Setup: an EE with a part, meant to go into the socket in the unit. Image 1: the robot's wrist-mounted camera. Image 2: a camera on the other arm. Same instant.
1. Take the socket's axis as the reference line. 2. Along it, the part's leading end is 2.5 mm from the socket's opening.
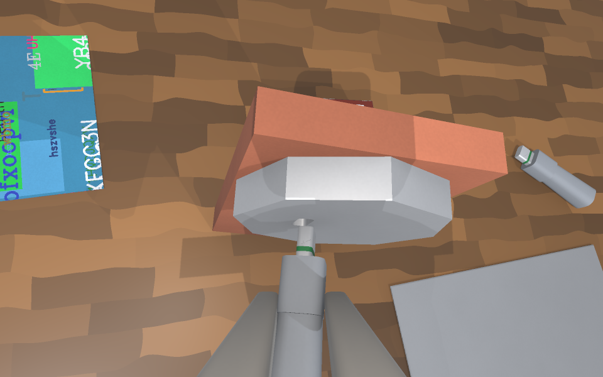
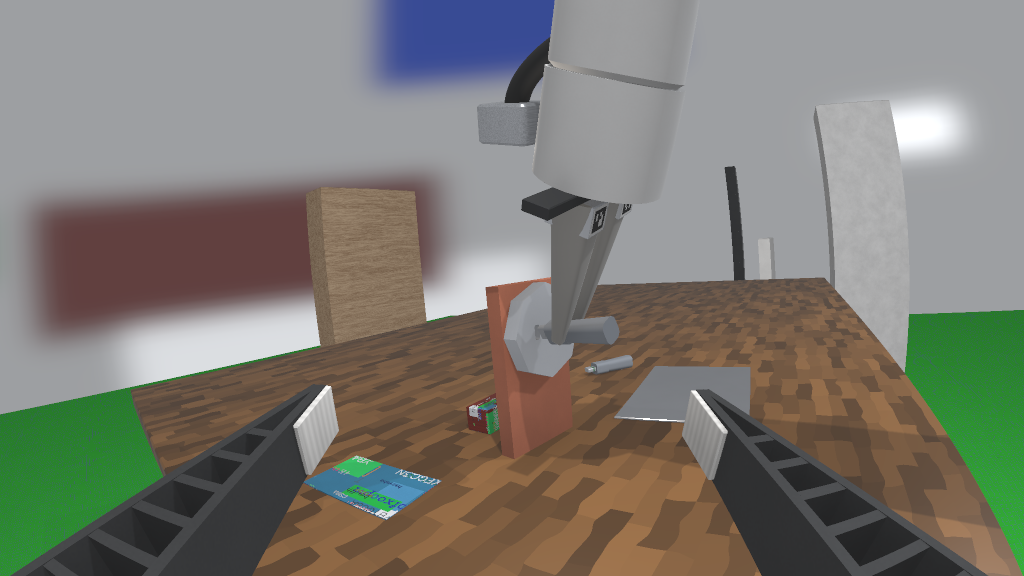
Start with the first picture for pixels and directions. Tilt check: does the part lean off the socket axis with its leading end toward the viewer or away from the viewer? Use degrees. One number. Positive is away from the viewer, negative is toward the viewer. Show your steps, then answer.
If it were straight, the part would be seen about 79° from end-on
It's seen about 73° from end-on
Its rear end leans 79 - 73 = 6° toward the viewer, so its leading end points away from the viewer
=> 6
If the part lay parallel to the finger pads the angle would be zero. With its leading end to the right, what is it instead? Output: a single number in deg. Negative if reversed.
5
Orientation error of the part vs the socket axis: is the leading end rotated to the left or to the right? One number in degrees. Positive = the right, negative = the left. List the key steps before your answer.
Leading end at (307, 230)
30 mm back along its center line: (299, 333)
If it were straight, that would be at (303, 333)
The difference has a component of 4.3 px to the left
At about 3.53 px/mm, that's 4.3 / 3.53 = 1.2 mm
Its rear end leans asin(1.2 / 30) = 2° that way, so its leading end points to the right
=> 2
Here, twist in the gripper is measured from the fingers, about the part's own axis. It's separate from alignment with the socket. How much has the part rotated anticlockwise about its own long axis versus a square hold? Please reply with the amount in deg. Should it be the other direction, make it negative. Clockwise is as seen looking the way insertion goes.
7
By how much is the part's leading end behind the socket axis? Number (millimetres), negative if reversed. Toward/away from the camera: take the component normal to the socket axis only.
0.5
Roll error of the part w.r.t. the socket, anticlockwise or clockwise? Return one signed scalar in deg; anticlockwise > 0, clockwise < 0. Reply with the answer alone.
24
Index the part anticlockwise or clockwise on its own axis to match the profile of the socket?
clockwise
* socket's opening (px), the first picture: (302, 222)
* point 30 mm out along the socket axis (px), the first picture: (298, 324)
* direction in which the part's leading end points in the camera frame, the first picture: [0.08, -0.92, 0.39]
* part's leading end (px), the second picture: (541, 332)
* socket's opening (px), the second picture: (537, 332)
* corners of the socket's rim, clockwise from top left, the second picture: (534, 325), (539, 324), (540, 338), (535, 340)
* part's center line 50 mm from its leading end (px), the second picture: (600, 330)
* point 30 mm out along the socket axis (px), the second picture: (572, 334)
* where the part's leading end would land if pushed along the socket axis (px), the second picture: (539, 331)
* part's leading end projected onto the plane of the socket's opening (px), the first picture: (307, 222)
